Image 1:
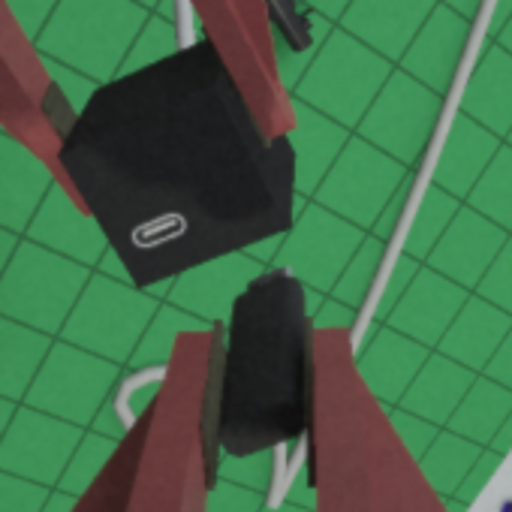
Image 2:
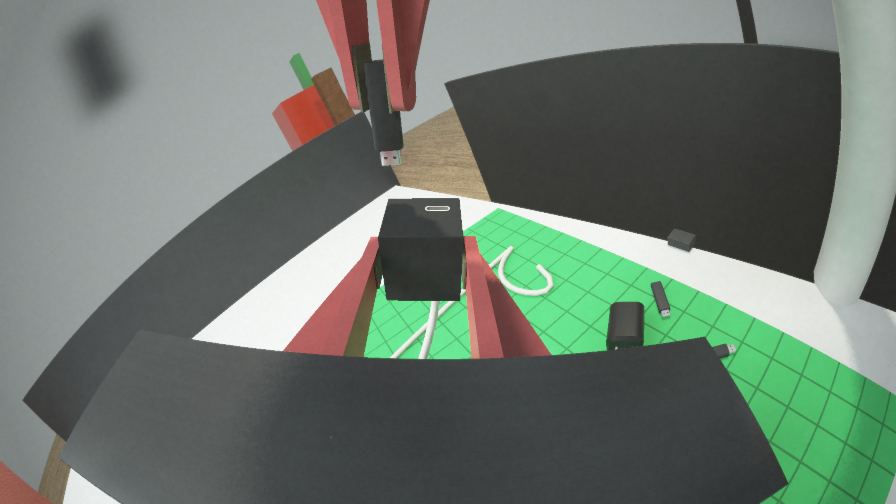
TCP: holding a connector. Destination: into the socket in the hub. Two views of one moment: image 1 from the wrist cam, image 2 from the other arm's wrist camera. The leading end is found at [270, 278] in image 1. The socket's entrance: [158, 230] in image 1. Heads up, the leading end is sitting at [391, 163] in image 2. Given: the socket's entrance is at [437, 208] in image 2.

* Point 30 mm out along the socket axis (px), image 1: [131, 324]
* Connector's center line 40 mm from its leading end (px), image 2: [379, 67]
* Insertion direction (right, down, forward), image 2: [0.00, 0.80, 0.59]
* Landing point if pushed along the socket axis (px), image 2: [394, 199]
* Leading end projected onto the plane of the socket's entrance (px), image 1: [274, 230]
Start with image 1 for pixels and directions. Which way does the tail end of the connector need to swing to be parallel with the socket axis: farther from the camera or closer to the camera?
Farther
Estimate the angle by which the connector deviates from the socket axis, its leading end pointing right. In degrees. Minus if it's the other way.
0
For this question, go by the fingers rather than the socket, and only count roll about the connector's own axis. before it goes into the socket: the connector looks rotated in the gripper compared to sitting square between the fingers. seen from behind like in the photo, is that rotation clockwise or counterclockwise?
counterclockwise
